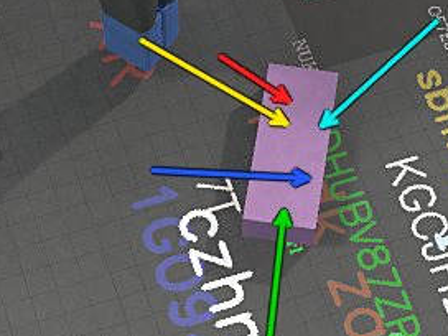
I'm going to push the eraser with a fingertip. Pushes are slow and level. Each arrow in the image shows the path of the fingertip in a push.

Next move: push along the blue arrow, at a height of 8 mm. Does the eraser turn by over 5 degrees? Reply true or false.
true
